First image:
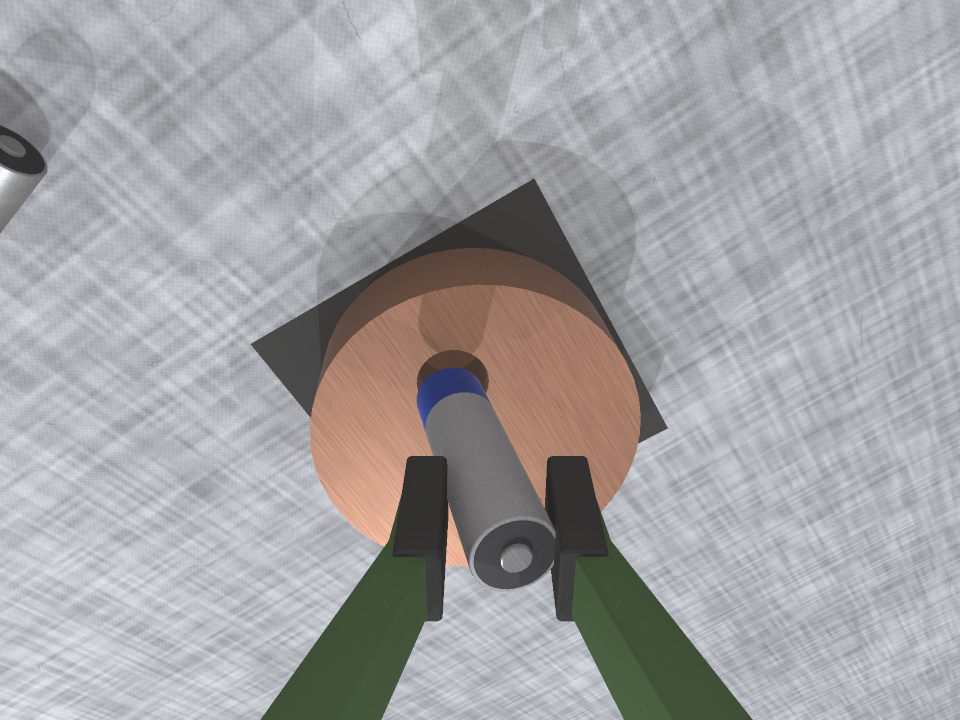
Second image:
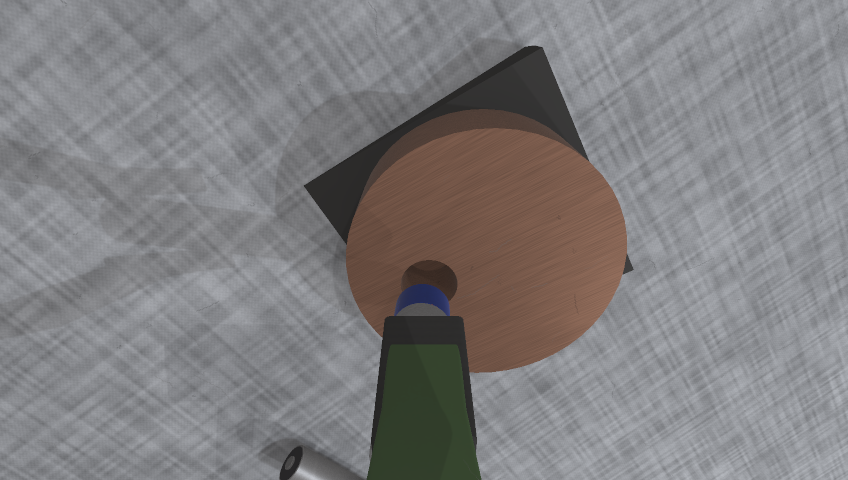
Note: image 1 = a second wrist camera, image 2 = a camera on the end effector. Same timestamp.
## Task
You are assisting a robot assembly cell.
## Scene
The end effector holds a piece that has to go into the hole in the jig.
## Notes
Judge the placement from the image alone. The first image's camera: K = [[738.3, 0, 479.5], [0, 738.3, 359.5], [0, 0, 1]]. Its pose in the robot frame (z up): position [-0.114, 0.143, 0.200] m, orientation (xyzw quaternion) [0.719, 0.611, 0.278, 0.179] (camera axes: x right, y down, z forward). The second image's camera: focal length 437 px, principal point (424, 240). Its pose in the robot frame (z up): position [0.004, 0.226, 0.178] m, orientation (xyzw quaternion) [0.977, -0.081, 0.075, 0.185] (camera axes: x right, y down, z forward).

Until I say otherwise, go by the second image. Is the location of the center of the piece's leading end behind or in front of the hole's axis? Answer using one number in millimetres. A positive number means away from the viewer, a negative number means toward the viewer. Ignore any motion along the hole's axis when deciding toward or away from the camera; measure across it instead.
1.4
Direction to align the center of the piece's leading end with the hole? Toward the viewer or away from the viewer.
toward
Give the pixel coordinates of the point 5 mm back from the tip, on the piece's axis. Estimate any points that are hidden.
(422, 315)
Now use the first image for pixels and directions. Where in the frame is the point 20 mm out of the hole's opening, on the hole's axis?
(456, 418)
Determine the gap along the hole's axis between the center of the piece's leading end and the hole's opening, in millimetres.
12.5
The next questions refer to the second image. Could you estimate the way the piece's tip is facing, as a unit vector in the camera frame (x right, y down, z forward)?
[0.02, -0.31, 0.95]
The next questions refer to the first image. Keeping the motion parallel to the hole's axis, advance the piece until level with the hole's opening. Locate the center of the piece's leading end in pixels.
(447, 375)
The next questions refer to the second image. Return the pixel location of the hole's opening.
(429, 284)
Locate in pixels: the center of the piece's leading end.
(422, 308)
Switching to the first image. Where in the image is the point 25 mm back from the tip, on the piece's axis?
(470, 446)
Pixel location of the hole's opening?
(452, 382)
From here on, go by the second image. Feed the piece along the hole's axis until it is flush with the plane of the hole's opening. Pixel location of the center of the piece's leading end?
(422, 287)
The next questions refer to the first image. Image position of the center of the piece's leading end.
(449, 397)
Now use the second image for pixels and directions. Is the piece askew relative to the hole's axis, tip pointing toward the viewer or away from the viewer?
away
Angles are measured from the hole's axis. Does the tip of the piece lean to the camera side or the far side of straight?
It leans to the far side, by 9°.
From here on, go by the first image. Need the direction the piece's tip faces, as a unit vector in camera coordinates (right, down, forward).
[-0.23, -0.43, 0.88]
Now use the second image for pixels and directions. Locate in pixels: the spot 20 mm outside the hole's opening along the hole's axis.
(429, 318)
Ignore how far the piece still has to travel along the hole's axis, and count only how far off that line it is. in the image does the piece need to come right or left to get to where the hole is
right
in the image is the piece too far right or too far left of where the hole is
too far left
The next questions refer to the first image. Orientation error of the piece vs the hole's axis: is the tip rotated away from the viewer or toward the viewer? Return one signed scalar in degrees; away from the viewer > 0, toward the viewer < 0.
0
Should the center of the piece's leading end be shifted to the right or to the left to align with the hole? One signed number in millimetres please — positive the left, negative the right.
-1.2
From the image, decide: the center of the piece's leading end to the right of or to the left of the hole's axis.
left
